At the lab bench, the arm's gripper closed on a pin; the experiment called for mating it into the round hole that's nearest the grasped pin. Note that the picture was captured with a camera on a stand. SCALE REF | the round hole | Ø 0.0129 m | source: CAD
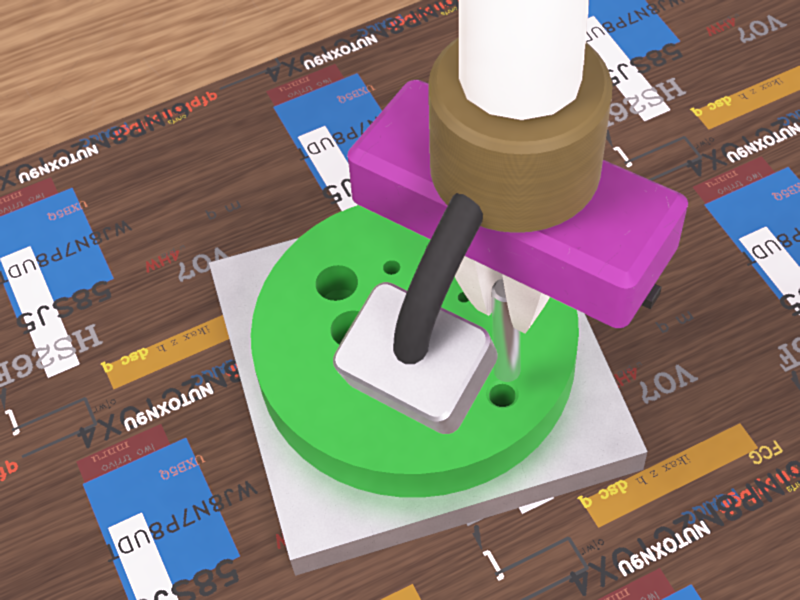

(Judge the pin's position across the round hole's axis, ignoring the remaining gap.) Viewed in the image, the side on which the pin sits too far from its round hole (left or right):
Right

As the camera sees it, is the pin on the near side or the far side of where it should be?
the far side

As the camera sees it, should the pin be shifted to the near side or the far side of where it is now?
the near side
